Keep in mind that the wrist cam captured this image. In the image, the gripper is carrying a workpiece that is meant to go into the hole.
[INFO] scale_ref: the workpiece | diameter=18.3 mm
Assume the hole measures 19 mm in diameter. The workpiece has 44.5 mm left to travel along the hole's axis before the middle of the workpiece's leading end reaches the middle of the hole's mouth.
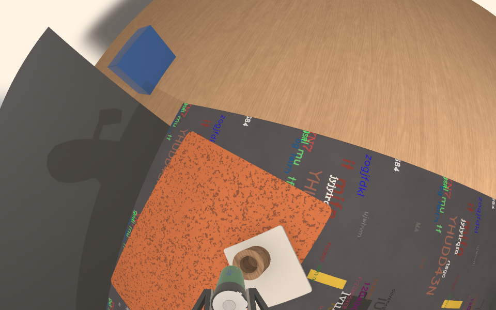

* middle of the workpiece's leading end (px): (231, 275)
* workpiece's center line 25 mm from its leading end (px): (231, 283)
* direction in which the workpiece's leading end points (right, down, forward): [-0.06, 0.37, 0.93]
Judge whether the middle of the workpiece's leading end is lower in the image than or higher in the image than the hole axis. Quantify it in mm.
0 mm
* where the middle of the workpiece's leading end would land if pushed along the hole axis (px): (247, 265)
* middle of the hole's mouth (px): (247, 265)
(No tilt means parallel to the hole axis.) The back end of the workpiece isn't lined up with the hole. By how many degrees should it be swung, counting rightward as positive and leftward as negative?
-20°
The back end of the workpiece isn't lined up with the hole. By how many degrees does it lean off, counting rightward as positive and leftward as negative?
+20°
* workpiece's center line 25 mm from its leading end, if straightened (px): (218, 283)
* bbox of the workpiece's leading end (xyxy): [220, 265, 243, 285]
